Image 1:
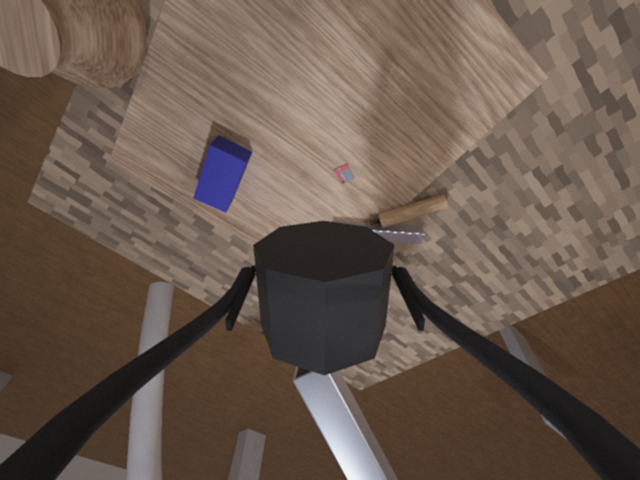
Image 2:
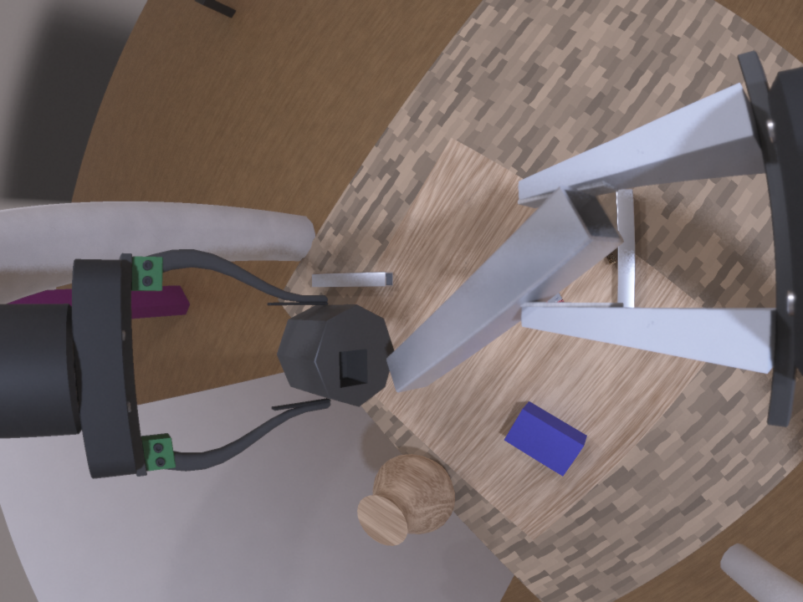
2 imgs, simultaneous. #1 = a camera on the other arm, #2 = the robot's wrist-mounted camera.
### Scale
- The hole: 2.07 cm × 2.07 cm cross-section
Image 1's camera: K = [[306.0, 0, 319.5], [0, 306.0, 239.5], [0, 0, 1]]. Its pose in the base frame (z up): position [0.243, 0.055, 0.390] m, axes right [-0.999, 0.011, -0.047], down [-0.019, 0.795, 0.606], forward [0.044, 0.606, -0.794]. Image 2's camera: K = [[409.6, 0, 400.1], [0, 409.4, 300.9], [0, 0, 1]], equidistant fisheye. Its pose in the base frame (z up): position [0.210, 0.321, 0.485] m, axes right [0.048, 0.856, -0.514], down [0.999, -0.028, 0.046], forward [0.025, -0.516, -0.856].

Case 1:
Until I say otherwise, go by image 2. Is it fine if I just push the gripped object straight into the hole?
Not yet. Tilt the gripped object's tail end 23° down in the image and 24° away from the camera, pivoting on its tip. Move the gripped object 2 mm down in the image and 11 mm towards the camera. Then guide it straight in.
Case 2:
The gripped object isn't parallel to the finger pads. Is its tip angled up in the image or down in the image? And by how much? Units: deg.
28° down
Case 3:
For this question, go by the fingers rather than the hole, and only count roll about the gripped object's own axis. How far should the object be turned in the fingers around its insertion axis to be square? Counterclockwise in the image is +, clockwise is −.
-5°
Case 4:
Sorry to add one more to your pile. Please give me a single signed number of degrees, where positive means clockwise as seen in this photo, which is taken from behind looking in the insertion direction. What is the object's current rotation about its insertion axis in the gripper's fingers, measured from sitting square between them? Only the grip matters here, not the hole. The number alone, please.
-5
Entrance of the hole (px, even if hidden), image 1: (309, 330)
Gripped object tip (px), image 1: (310, 363)
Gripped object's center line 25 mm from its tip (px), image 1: (331, 401)
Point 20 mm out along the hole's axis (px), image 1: (310, 362)
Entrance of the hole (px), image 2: (353, 368)
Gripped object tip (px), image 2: (407, 372)
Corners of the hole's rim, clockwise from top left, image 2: (339, 351), (366, 348), (367, 383), (340, 388)
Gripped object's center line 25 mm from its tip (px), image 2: (428, 355)
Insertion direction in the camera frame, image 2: [-0.71, 0.02, 0.70]
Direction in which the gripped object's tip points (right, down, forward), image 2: [-0.40, 0.47, 0.79]
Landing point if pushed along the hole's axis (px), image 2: (368, 366)
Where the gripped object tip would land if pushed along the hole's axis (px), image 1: (310, 316)
